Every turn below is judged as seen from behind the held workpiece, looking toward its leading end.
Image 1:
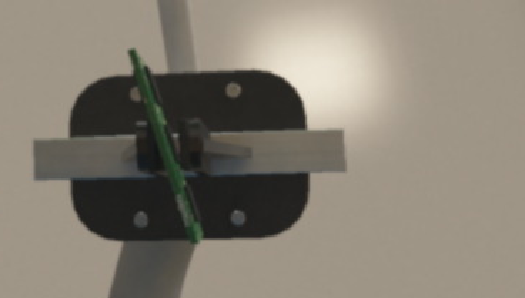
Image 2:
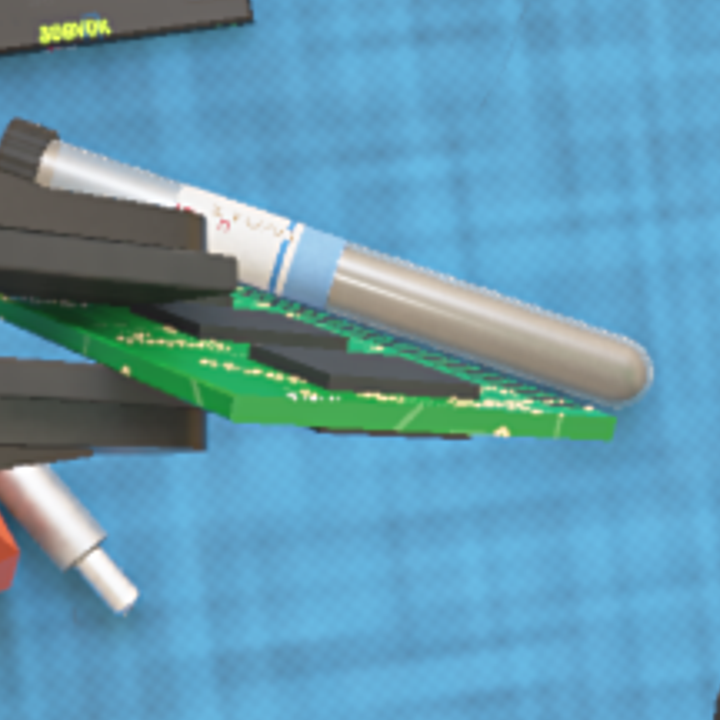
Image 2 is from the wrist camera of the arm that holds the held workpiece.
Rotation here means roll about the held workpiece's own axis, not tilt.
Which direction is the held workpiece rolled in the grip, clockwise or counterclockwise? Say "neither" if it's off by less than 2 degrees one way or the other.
clockwise
